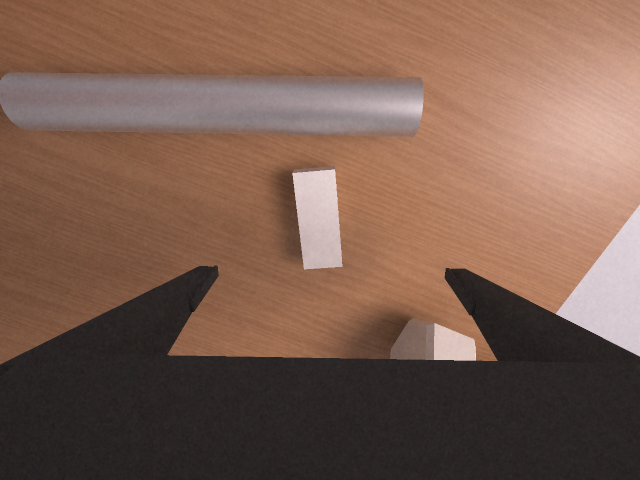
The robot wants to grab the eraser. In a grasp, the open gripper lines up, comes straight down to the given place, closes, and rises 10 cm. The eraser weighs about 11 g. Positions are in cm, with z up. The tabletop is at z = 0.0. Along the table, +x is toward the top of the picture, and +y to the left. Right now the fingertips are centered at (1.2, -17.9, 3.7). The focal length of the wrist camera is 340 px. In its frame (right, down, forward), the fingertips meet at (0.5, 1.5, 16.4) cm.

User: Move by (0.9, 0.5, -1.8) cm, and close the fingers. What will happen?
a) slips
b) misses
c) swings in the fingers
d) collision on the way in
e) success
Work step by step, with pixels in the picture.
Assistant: Open fingertips: (217, 240) and (425, 242)
Their height above the table: 1.9 cm
Way in: clear.
Between the pads: nothing. They close 0.7 cm short of it.
Answer: b
